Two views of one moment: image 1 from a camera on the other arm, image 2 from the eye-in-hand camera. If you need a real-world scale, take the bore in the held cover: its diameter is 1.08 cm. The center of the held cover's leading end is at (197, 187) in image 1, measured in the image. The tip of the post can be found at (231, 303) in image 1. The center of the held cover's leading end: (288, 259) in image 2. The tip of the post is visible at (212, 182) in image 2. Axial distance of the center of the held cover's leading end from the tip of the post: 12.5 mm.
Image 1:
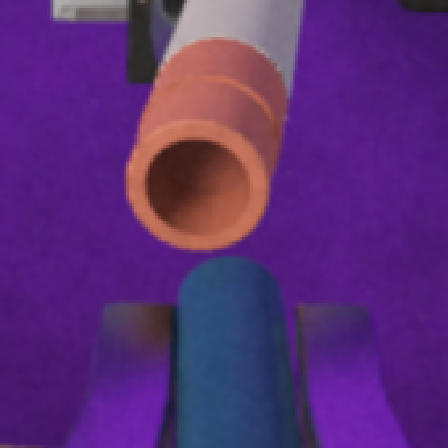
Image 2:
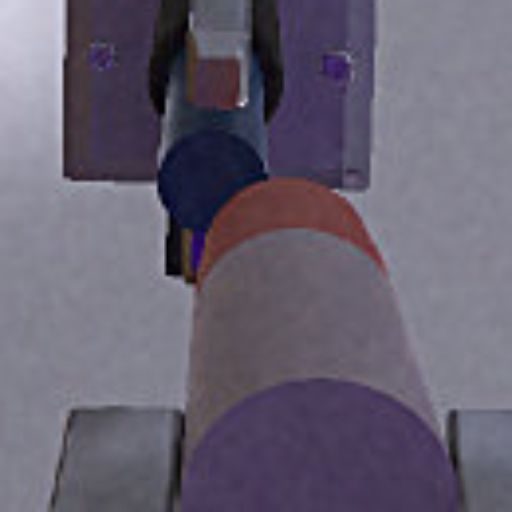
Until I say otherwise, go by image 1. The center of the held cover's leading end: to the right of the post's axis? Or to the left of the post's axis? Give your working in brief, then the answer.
Leading end at (197, 187), post at (231, 303)
Gap along the axis ≈ 12.5 mm
Pushed straight on, it lands at (197, 240)
Its miss has a component of 31.4 px to the left
Scale that way ≈ 10.65 px/mm
Offset = 31.4 / 10.65 = 2.9 mm
Final answer: left

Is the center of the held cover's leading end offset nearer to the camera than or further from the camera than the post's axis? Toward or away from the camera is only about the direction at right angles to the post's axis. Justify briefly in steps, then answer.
Image 1: leading end at (197, 187), post at (231, 303)
Image 2: leading end at (288, 259), post at (212, 182)
Let g be the gap along the axis, d the offset away from image 1's camera, and s the offset to the right in image 1
s ≈ -2.9 mm
In image 1 it looks 11.8 mm out along the axis: 0.47 g - 0.88 d - 0.02 s = 11.8
In image 2 it looks 6.6 mm across the axis (right is positive): -1.0 d + 0.01 s = 6.6
Solving: g = 12.6 mm, d = -6.6 mm
Final answer: nearer
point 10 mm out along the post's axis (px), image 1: (228, 257)
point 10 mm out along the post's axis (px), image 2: (211, 215)
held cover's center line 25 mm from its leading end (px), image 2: (296, 328)
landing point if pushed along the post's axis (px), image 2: (284, 217)

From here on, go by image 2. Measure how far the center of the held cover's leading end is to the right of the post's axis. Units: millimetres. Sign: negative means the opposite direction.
6.5

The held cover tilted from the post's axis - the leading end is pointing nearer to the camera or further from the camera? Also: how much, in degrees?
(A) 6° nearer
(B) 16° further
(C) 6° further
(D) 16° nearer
C

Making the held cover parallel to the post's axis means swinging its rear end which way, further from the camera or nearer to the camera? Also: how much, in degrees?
6° further
